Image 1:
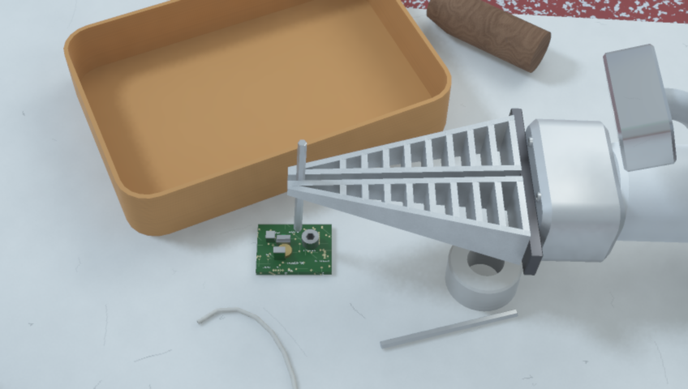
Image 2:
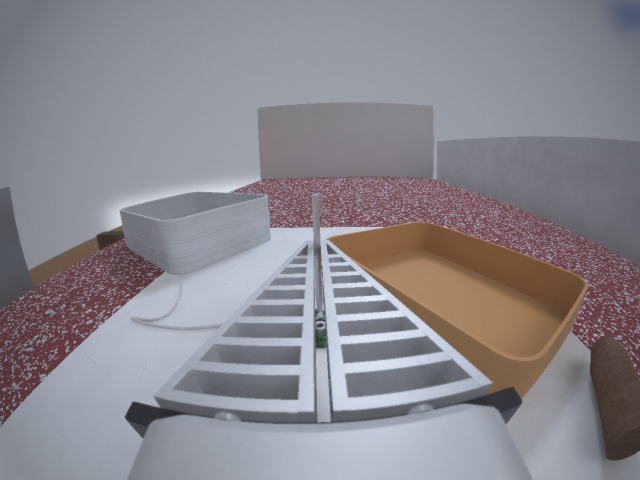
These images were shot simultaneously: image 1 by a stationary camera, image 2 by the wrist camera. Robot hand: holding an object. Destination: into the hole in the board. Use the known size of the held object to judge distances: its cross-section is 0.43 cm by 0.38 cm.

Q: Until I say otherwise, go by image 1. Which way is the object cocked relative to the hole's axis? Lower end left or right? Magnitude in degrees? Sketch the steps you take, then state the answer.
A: Lower end at (297, 228)
50 mm back along its center line: (300, 172)
If it were straight, that would be at (294, 171)
The difference has a component of 5.9 px right
At about 2.05 px/mm, that's 5.9 / 2.05 = 2.9 mm
Its tail end leans asin(2.9 / 50) = 3° that way, so its lower end points left
So: 3 degrees left
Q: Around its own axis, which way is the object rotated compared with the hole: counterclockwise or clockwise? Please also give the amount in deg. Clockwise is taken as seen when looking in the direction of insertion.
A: Can't tell exactly from this view: probably between 26 degrees clockwise and 8 degrees counterclockwise. A closer look or another angle would help.
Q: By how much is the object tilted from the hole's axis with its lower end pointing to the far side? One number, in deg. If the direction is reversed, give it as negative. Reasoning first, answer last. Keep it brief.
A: If it were straight, the object would be seen about 34° from end-on
It's seen about 34° from end-on
Its tail end leans 34 - 34 = 0°
So: 0
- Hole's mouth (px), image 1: (310, 236)
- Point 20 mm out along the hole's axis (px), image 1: (309, 215)
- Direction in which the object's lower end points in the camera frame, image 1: [-0.07, 0.59, 0.81]
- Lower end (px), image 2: (319, 310)
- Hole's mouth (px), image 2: (320, 325)
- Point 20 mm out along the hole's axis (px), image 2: (319, 297)
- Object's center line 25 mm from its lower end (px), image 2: (318, 275)
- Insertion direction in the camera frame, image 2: [0.03, 0.95, 0.31]
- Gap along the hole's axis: 7.0 mm
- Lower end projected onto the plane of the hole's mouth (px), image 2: (319, 319)
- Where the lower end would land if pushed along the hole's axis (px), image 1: (298, 236)
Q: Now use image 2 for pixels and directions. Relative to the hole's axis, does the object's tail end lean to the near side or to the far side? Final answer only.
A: Near side
